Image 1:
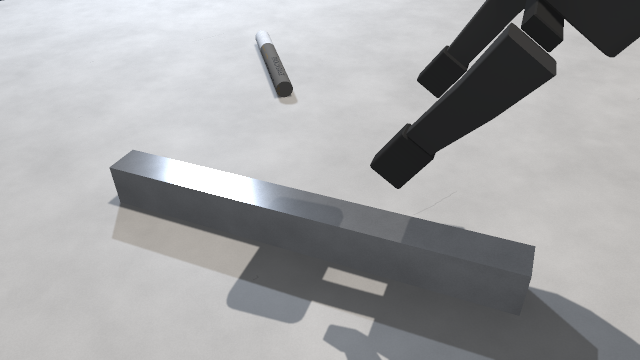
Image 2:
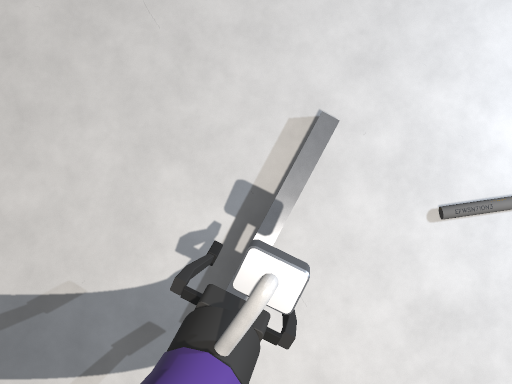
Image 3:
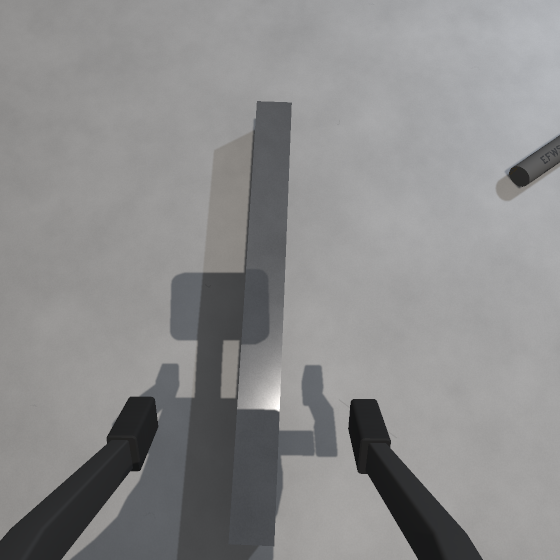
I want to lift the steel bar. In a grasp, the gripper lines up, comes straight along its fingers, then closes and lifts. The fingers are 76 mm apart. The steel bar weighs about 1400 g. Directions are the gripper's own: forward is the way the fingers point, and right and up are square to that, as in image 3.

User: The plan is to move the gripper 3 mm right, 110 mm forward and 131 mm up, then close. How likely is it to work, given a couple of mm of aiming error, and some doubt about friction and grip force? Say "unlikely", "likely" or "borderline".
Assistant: unlikely

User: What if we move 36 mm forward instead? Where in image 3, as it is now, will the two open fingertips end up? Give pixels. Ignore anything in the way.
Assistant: (178, 362) and (337, 364)

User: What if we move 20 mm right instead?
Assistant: (207, 413) and (399, 415)
